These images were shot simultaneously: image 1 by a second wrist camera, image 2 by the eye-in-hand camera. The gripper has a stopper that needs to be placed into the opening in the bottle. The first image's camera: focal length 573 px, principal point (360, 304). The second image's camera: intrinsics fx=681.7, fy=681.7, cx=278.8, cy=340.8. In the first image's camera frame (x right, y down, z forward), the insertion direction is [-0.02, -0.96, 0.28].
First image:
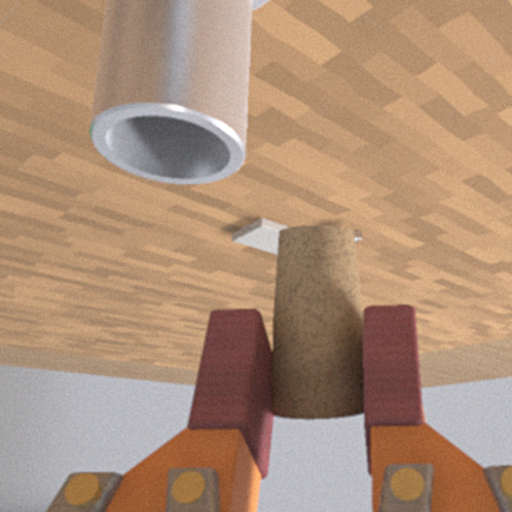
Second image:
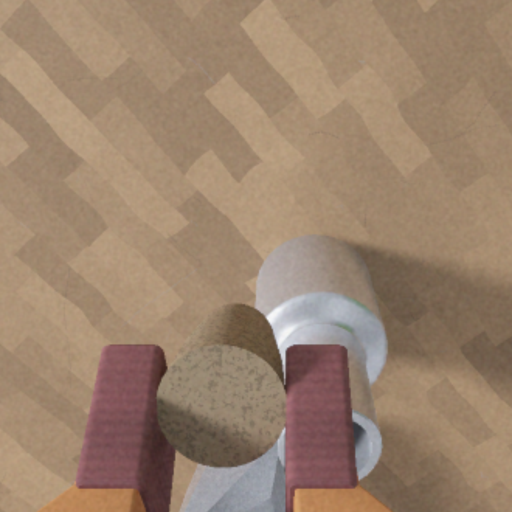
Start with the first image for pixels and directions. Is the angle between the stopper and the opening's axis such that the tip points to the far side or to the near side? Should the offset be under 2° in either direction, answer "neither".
near side
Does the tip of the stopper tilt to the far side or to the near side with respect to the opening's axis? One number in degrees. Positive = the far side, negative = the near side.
-13.5
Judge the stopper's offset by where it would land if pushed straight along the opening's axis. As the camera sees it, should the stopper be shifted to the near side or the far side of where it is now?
the near side
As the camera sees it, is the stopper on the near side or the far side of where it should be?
the far side
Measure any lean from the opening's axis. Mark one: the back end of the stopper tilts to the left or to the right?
right
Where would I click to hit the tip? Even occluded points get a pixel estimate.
(316, 231)
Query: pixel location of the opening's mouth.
(170, 150)
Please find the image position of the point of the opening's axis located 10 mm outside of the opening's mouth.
(164, 211)
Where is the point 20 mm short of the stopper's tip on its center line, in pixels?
(318, 334)
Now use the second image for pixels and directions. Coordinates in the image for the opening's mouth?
(330, 449)
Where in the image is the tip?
(236, 340)
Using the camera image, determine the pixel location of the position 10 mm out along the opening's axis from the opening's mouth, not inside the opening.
(333, 481)
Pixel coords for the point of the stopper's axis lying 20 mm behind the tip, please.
(229, 374)
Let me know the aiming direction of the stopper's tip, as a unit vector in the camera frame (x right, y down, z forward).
[0.00, -0.27, 0.96]
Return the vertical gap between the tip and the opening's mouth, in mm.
1.9
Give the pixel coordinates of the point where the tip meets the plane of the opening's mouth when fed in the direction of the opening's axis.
(237, 335)
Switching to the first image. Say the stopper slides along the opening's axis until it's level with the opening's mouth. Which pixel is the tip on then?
(316, 222)
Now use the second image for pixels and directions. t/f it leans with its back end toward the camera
true
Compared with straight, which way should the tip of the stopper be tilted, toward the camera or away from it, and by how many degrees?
Toward the camera, 13.9°
